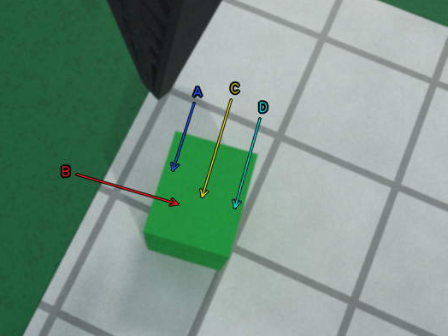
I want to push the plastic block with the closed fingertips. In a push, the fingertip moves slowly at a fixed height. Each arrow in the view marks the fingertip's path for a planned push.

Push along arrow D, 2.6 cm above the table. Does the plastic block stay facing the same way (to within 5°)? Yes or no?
No
